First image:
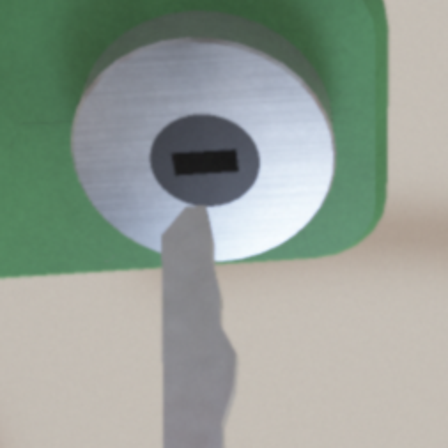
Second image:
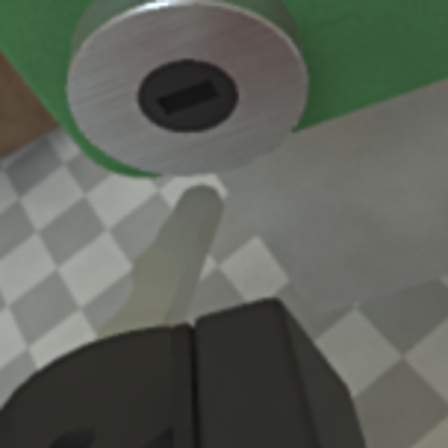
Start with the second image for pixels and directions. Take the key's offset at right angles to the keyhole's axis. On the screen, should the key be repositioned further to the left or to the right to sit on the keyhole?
It should be repositioned further to the left.
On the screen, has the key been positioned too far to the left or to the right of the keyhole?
It has been positioned too far to the right.
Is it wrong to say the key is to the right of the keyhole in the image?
No
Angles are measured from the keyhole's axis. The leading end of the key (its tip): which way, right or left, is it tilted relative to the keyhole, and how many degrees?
Right, 11.7°
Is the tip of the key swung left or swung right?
It's swung right.
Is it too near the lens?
No
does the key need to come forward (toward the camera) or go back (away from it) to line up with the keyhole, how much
forward, 2.9 mm
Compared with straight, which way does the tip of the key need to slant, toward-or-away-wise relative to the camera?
Toward the camera
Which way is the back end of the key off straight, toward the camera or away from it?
Toward the camera, by 23.9°.
